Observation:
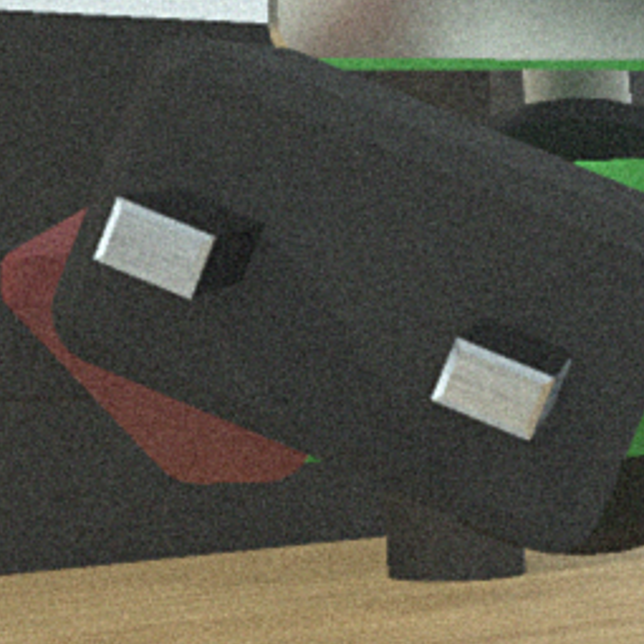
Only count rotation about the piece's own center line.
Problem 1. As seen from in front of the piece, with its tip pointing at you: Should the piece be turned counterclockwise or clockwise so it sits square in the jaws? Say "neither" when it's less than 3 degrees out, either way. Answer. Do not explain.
counterclockwise
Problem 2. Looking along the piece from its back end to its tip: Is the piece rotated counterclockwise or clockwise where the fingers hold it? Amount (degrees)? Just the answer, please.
counterclockwise, 24 degrees
